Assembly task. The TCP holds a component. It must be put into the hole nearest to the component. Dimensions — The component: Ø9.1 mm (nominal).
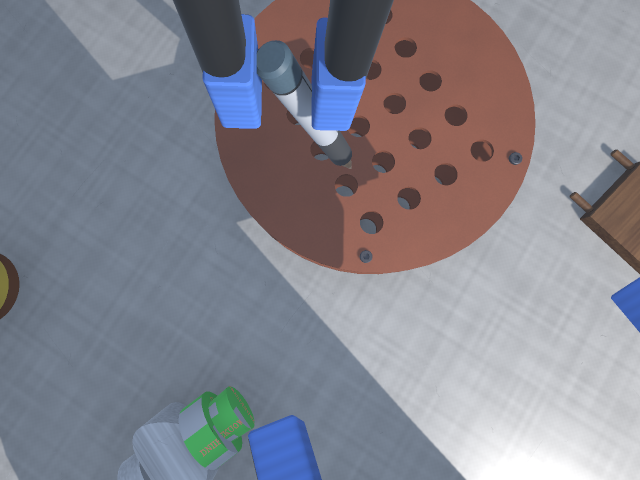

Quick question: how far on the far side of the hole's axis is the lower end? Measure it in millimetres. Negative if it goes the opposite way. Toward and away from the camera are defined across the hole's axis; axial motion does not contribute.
4

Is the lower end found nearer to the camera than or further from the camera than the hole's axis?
further

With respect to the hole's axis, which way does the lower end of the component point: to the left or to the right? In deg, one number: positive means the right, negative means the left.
15

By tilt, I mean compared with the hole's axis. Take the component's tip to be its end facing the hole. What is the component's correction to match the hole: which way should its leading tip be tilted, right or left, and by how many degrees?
Left, 15 degrees

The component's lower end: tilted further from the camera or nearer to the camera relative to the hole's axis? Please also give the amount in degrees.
6 deg further

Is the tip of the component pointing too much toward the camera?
No

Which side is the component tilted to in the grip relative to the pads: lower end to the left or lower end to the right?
right
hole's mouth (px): (346, 185)
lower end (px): (350, 168)
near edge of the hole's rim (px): (343, 196)
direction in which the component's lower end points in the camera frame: [0.29, 0.10, 0.95]
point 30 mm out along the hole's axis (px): (351, 166)
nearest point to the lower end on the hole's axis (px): (349, 175)
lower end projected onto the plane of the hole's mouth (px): (347, 178)
